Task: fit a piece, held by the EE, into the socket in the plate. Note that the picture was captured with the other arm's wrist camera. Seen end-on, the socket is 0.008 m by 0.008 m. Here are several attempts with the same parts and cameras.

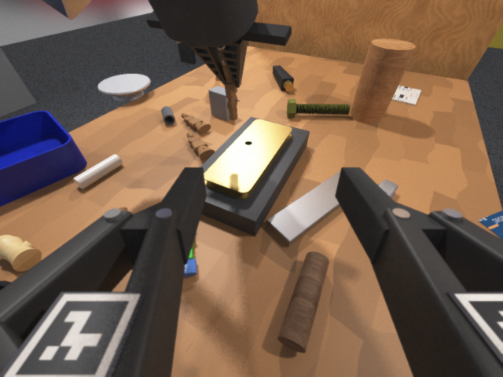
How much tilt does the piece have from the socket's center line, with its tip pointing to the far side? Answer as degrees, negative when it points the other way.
5

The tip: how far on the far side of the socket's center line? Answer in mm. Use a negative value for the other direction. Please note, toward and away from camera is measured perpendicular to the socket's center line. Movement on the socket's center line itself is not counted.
-7.9
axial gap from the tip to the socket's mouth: 35.3 mm

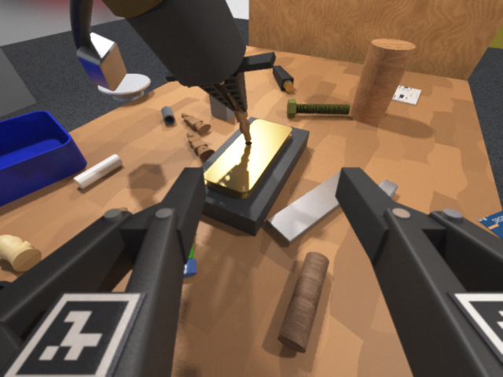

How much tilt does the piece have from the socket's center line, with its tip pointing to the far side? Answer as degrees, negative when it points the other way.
-6

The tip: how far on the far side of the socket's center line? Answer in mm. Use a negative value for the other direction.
-0.1
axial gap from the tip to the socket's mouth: 3.9 mm

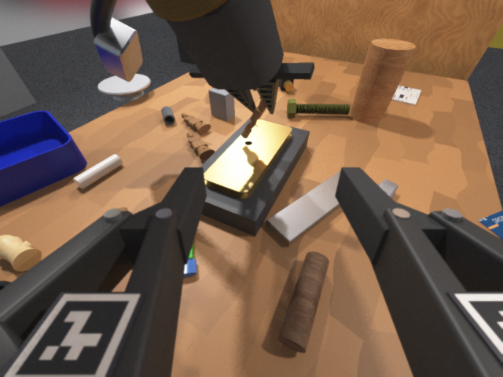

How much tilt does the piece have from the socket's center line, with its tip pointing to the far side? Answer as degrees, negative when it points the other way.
4

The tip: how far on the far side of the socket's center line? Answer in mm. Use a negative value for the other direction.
1.3
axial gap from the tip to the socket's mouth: 8.0 mm

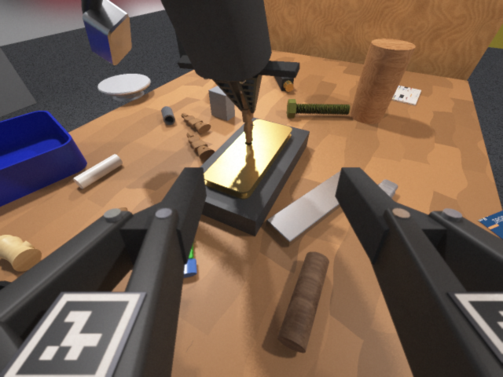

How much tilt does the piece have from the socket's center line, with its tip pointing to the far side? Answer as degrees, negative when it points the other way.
-6

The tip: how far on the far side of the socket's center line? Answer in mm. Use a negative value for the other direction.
-1.1
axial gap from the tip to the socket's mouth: 3.3 mm

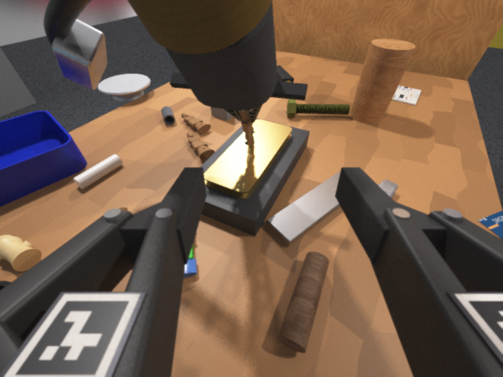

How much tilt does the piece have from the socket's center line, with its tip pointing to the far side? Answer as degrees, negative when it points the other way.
14

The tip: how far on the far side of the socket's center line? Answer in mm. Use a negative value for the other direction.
-3.3
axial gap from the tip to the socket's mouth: 1.2 mm

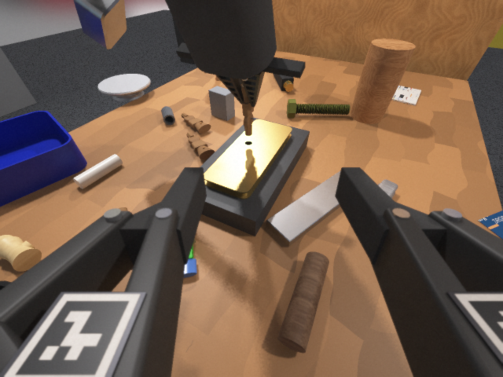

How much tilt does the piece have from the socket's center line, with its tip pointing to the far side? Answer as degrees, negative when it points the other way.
0

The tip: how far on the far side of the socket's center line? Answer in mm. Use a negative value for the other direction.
0.0
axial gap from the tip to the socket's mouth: 11.3 mm
